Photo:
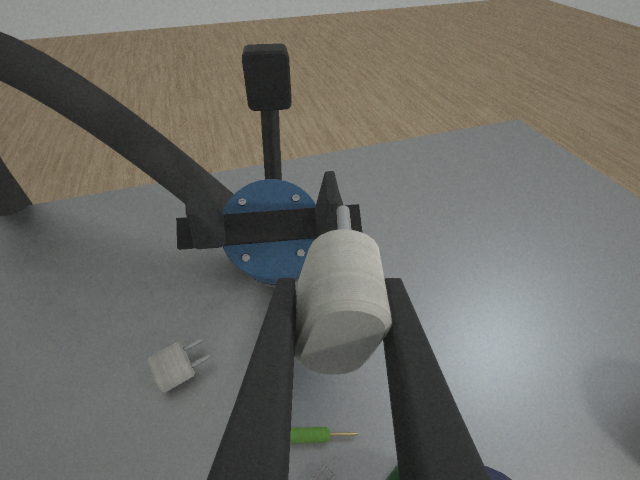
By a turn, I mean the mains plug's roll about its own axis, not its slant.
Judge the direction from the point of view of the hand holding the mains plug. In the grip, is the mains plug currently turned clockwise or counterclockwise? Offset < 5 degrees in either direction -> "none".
clockwise
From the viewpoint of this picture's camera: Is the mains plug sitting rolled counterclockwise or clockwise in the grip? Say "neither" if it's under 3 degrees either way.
clockwise
